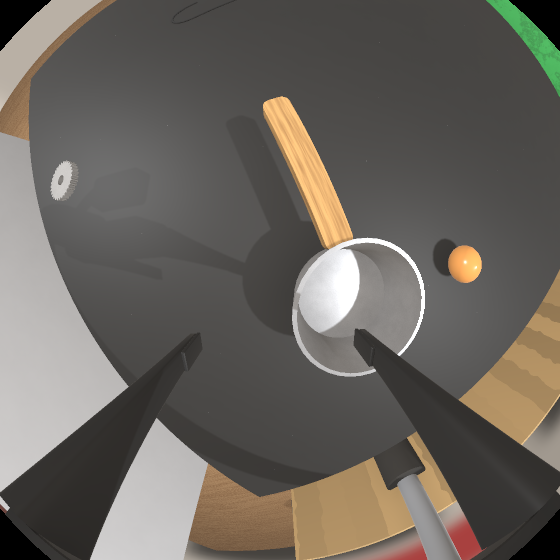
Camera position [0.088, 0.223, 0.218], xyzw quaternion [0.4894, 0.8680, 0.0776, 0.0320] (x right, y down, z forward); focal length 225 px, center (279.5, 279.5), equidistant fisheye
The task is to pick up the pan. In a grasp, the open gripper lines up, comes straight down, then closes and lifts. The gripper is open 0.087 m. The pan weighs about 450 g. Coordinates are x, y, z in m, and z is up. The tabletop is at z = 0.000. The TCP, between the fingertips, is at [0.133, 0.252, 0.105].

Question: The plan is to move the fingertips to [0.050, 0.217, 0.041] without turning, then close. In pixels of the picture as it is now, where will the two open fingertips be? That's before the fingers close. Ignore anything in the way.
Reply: [238, 199] and [346, 199]

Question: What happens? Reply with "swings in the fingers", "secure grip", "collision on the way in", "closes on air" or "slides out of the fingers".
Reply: swings in the fingers

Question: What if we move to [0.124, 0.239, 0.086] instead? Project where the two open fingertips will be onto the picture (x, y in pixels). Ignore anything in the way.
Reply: [198, 307] and [336, 304]

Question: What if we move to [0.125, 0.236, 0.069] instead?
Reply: [202, 299] and [326, 297]

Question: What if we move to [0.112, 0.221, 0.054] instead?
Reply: [199, 269] and [315, 266]

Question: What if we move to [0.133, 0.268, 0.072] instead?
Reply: [235, 333] and [355, 328]

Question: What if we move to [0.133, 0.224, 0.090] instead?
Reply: [172, 308] and [310, 306]

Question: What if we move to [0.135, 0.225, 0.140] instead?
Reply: [128, 342] and [327, 346]

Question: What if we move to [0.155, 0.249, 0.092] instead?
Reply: [190, 354] and [323, 353]

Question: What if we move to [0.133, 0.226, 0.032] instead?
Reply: [202, 291] and [302, 288]
